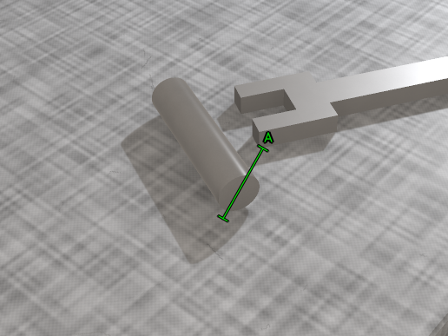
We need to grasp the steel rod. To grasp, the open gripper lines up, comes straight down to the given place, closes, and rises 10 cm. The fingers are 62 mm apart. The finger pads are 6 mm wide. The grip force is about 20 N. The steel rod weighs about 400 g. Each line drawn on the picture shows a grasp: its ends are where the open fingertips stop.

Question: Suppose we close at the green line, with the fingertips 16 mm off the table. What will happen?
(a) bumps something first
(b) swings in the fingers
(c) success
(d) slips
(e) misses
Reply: d
